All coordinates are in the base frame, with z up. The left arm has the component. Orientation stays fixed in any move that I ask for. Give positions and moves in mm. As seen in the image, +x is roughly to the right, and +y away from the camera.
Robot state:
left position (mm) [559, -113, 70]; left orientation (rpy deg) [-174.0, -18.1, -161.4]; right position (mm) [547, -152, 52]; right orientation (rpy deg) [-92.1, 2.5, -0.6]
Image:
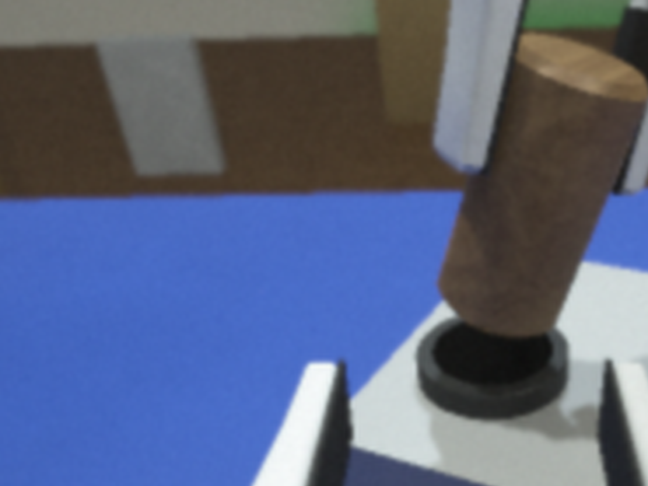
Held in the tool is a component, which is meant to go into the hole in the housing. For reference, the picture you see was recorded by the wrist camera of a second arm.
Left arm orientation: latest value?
[-174.0, -18.1, -161.4]
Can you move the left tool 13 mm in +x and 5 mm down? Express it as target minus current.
[13, 0, -5]
